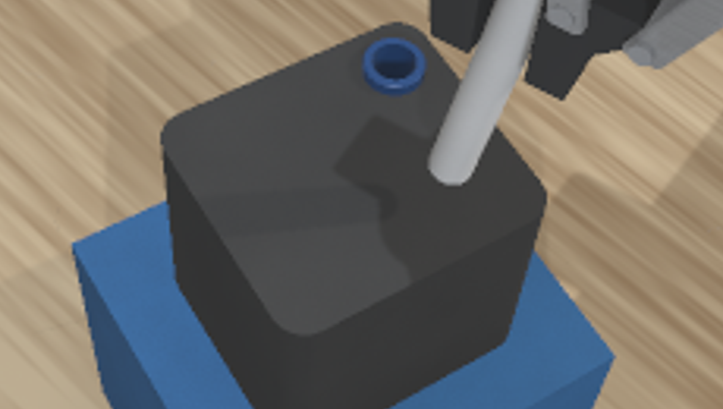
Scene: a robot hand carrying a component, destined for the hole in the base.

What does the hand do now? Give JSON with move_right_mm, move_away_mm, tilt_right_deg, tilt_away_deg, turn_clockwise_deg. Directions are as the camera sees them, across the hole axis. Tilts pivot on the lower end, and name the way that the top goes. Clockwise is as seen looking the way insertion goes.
{"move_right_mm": -16.0, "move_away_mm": 34.8, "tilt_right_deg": -7, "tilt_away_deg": 3, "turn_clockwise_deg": 0}
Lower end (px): [450, 164]
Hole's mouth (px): [394, 61]
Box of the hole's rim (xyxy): [371, 43, 416, 79]
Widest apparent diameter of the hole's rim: 46 px
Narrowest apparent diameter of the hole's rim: 35 px
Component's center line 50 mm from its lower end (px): [510, 33]
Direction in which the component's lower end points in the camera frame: [-0.24, 0.51, 0.83]
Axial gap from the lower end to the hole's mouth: 11.2 mm
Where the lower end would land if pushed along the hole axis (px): [445, 193]
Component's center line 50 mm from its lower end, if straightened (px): [478, 15]
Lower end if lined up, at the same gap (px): [397, 31]
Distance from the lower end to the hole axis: 38.3 mm
